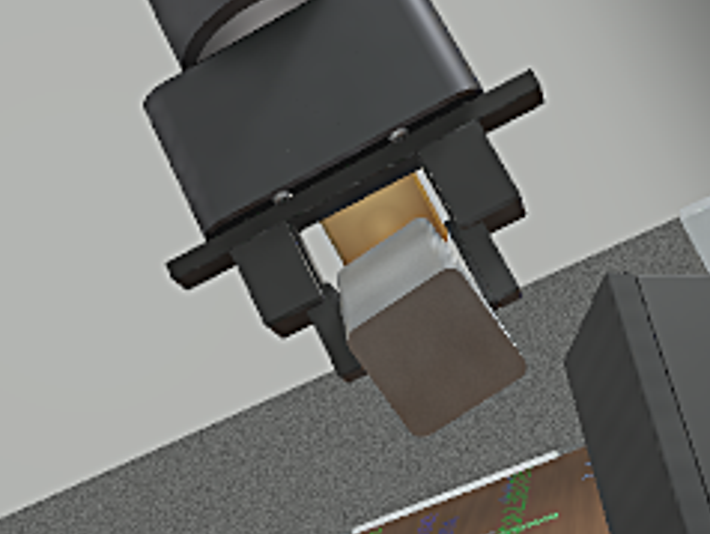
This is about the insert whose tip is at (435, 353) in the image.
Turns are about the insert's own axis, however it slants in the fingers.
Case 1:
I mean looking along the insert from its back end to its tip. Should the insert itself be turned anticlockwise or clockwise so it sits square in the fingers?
anticlockwise
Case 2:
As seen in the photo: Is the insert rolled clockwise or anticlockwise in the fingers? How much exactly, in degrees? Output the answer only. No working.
anticlockwise, 7.0 degrees
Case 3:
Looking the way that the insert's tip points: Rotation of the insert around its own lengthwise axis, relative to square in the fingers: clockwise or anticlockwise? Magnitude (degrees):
clockwise, 7.0 degrees
